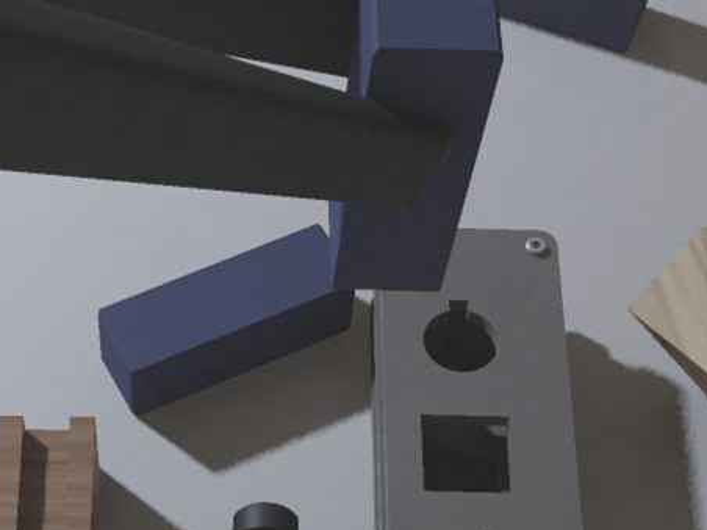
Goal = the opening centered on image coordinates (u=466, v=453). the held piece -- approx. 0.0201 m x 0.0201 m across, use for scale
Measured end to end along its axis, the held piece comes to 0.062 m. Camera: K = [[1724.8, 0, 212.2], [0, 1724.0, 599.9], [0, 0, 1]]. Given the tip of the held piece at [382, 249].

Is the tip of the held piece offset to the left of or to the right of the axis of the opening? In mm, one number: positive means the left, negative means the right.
25.6

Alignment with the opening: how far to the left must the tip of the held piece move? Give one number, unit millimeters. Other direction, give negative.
-25.6

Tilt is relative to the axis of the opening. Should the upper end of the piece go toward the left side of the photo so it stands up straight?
Yes

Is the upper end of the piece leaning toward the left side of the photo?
No

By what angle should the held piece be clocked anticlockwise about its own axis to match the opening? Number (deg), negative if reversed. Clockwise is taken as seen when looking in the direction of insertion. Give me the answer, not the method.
-1.4

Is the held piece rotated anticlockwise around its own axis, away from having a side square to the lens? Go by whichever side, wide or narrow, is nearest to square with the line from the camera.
yes

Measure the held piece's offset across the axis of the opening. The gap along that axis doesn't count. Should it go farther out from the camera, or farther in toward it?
Farther out from the camera, 7.6 mm.

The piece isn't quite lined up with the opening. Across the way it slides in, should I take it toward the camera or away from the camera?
away

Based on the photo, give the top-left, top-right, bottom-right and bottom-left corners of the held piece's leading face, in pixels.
[332, 208], [428, 210], [434, 290], [335, 288]

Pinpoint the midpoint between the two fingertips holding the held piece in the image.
[430, 106]

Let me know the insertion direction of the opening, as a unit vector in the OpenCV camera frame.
[-0.01, 0.45, 0.89]

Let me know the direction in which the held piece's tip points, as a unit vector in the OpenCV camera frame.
[-0.04, 0.43, 0.90]

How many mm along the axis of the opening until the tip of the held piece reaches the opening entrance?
74.8 mm

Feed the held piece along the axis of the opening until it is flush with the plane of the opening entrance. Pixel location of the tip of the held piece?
[349, 458]
